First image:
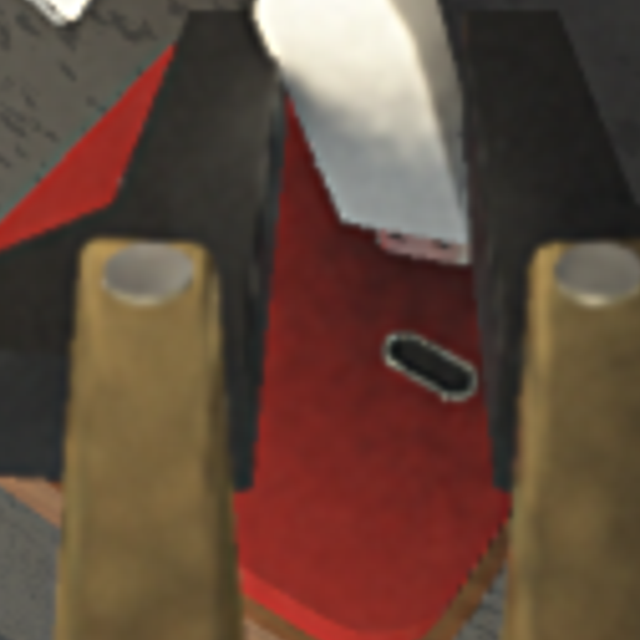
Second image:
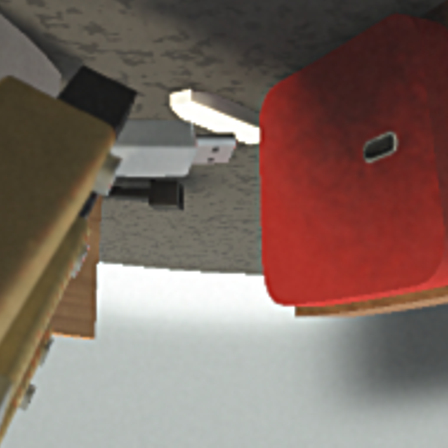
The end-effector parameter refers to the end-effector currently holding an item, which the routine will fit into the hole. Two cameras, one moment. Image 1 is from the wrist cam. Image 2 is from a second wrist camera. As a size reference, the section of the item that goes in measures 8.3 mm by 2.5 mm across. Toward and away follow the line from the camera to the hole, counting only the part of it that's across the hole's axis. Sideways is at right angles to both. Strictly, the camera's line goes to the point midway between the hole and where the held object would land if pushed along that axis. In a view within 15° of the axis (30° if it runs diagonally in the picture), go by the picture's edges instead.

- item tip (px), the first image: (429, 245)
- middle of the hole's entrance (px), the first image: (430, 365)
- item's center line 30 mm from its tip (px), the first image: (358, 43)
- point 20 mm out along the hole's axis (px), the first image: (453, 275)
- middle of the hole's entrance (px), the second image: (379, 147)
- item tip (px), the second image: (231, 147)
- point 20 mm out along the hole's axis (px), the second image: (286, 134)
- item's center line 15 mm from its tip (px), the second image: (140, 148)
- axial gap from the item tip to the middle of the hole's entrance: 0.030 m
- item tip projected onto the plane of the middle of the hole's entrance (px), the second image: (376, 167)
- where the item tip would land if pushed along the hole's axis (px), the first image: (398, 386)
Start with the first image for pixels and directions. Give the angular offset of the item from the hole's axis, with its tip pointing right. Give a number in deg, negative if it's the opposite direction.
14
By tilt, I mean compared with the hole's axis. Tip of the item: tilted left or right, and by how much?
Right by 14°
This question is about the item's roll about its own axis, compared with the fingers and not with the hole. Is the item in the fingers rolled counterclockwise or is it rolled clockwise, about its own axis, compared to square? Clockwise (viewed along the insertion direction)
clockwise
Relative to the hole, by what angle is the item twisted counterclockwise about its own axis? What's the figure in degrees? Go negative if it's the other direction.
15
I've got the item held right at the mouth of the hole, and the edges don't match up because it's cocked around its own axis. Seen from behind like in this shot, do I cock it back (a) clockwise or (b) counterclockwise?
a
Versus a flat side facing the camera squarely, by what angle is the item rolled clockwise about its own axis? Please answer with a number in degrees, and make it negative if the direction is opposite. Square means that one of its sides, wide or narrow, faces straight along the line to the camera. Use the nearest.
33
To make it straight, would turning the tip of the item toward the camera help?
Yes
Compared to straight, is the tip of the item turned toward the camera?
No
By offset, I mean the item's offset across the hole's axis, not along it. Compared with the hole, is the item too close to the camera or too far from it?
Too close
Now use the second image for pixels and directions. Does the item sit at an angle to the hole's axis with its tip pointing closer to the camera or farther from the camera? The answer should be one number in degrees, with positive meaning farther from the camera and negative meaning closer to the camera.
-9
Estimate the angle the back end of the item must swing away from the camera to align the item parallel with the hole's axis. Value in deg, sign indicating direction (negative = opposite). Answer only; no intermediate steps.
-9
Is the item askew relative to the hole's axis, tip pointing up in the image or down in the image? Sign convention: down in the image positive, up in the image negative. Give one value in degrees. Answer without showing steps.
-12
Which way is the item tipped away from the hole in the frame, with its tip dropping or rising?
rising
